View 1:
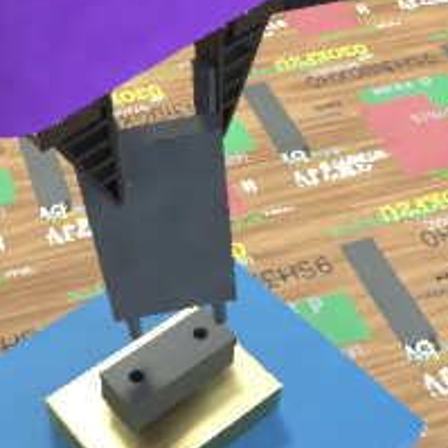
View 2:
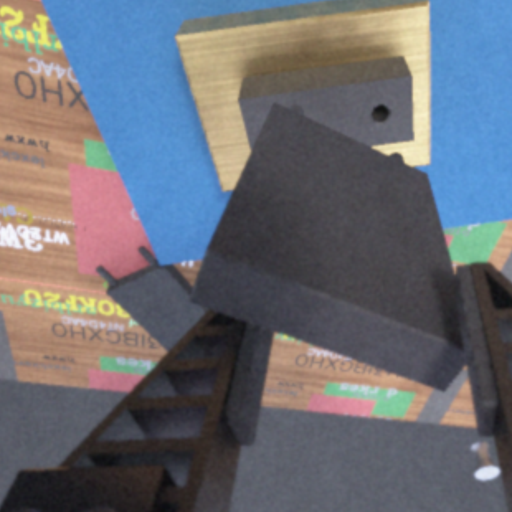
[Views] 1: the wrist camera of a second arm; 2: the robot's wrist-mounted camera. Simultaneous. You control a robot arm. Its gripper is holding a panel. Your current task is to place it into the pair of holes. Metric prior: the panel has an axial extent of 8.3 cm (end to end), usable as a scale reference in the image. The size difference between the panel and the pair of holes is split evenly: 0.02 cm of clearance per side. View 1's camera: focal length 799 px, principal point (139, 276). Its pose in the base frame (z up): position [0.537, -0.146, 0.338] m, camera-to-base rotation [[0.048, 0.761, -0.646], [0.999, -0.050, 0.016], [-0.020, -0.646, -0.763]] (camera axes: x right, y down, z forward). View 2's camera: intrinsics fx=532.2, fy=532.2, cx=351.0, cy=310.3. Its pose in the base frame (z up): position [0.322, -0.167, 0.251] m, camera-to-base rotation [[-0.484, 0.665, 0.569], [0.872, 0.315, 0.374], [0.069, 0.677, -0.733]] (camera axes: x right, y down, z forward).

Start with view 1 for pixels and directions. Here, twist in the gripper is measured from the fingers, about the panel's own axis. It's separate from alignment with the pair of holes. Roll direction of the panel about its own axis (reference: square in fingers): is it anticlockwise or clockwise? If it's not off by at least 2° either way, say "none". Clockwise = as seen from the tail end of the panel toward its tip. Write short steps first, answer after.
Across its tip, its midline runs from (130, 336) to (226, 319)
Square in the fingers, that would run from (140, 355) to (215, 302)
So it's rolled about 31° clockwise
Answer: clockwise

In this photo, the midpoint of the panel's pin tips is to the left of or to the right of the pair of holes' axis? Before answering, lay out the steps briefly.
Tip at (178, 328), pair of holes at (169, 354)
Gap along the axis ≈ 11.7 mm
Pushed straight in, it lands at (178, 347)
Its miss has a component of 8.8 px to the right
Scale that way ≈ 2.82 px/mm
Offset = 8.8 / 2.82 = 3.1 mm
Answer: right

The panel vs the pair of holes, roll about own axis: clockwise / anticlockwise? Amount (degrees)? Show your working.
Across its tip, its midline runs from (130, 336) to (226, 319)
Matched to the pair of holes, that would run from (140, 355) to (215, 302)
So it's rolled about 31° clockwise
Answer: 31° clockwise

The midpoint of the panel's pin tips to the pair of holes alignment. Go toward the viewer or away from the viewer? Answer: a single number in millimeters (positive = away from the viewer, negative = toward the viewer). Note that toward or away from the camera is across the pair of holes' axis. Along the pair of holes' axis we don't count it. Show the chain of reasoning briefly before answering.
View 1: tip at (178, 328), pair of holes at (169, 354)
View 2: tip at (346, 136), pair of holes at (329, 121)
Let g be the gap along the axis, d the offset away from view 1's camera, and s the offset to the right in view 1
s ≈ 3.1 mm
In view 1 it looks 9.0 mm out along the axis: 0.57 g + 0.82 d - 0.01 s = 9.0
In view 2 it looks 4.3 mm out along the axis: 0.39 g - 0.72 d + 0.57 s = 4.3
Solving: g = 11.7 mm, d = 2.8 mm
Answer: -2.8

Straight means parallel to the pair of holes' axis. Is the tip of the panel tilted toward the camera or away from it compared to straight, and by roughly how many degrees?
Toward the camera, 3°

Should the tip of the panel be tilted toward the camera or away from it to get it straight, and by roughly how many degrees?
Away from the camera, 3°

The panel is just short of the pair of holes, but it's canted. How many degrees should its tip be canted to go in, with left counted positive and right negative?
+7°

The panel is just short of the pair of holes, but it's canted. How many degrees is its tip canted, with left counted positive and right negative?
-7°
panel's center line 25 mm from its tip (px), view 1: (170, 279)
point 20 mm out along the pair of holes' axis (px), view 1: (169, 320)
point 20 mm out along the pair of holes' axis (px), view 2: (332, 153)
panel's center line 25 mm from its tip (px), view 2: (345, 172)
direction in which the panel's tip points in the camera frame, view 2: [0.01, -0.59, 0.81]
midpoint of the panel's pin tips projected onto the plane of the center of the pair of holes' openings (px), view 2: (344, 118)

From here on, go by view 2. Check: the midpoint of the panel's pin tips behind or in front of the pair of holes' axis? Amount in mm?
0.2 mm in front
